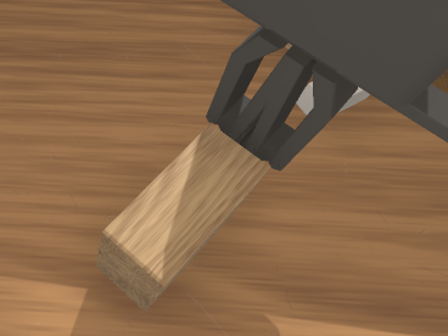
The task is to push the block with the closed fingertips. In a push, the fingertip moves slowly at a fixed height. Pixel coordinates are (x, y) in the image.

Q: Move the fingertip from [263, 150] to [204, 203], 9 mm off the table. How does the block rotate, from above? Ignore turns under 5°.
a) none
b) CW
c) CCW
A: a
